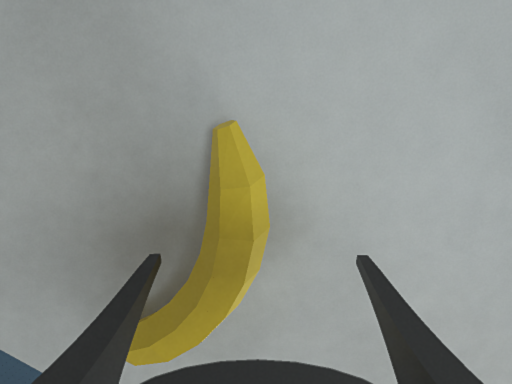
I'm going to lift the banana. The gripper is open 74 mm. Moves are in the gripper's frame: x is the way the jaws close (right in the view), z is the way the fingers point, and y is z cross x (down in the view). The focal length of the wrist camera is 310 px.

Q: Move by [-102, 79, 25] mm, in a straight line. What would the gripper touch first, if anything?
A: The banana
